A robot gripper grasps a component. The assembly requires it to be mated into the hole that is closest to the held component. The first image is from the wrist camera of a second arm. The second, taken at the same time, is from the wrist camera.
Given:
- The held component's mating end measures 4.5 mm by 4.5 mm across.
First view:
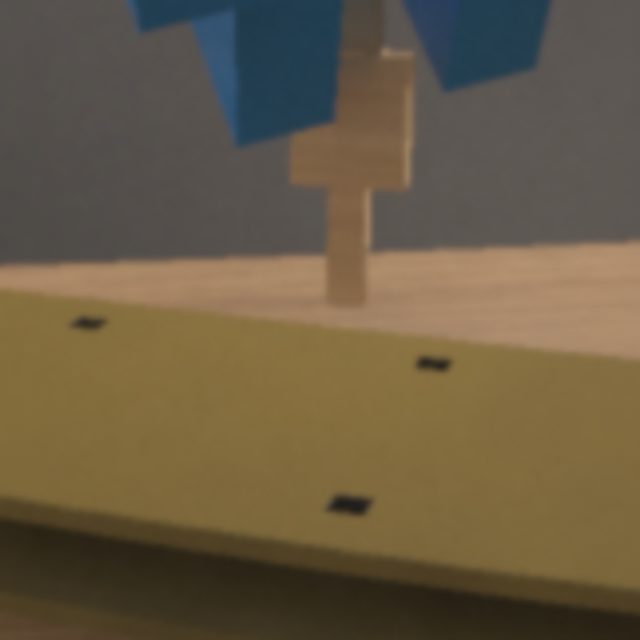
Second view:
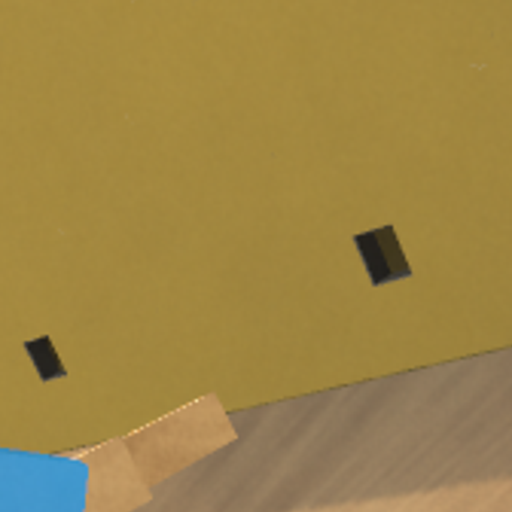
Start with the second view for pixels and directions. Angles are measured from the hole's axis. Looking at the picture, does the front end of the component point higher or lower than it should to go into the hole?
lower

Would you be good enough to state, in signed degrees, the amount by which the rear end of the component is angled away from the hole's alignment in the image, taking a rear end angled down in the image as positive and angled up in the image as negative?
-4°

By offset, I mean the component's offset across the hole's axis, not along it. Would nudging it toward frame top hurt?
No

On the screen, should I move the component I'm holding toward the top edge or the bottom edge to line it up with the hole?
top

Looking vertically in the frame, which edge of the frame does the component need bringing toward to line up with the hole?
The top edge
